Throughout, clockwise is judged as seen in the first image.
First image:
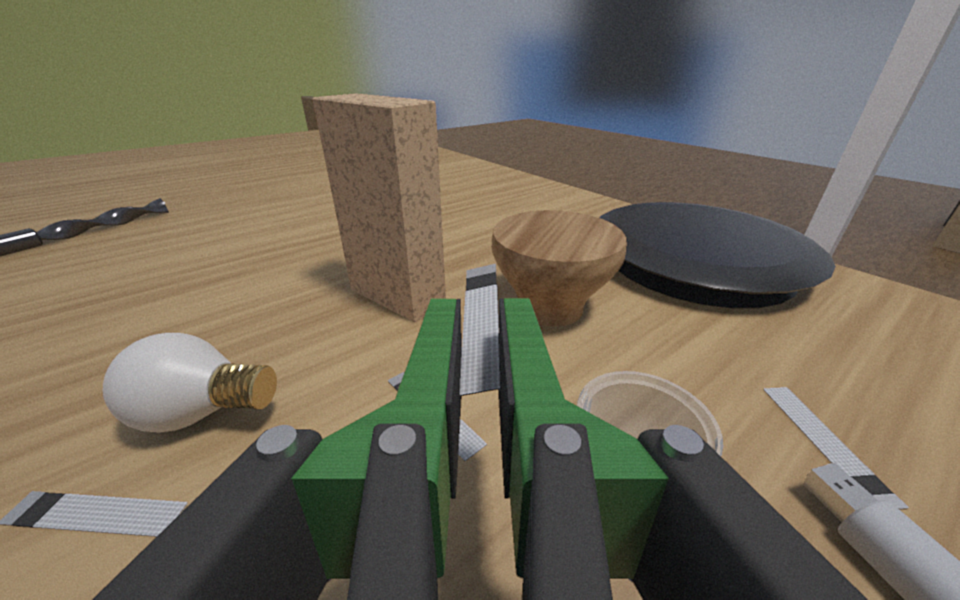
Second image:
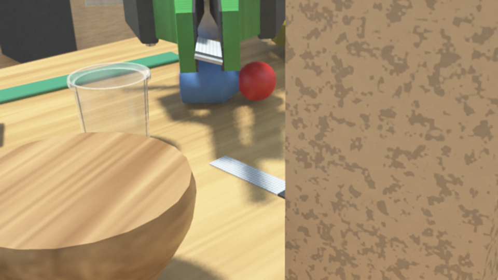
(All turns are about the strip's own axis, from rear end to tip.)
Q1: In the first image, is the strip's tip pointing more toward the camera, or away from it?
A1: Away
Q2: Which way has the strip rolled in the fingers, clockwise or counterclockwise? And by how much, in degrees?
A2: Counterclockwise, 16.2 deg
